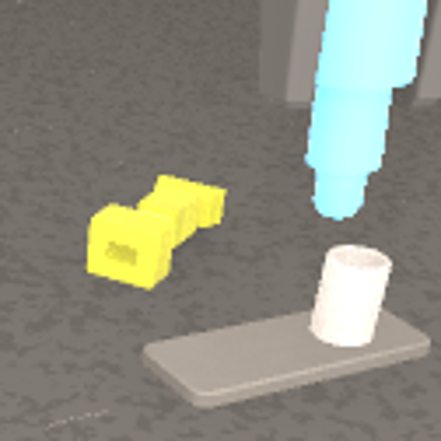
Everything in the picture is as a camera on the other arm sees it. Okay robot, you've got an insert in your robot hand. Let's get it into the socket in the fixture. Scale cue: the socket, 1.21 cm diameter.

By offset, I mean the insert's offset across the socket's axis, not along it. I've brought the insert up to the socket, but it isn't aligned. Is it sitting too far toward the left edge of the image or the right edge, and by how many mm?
The left edge, 7.9 mm
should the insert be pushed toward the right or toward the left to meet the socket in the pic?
toward the right
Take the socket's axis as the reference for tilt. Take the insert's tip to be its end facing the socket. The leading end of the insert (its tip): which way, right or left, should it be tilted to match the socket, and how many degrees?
Left, 5°
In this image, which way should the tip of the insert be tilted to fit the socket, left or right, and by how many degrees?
Left, 5 degrees
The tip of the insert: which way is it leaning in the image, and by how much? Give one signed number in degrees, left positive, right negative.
-5°
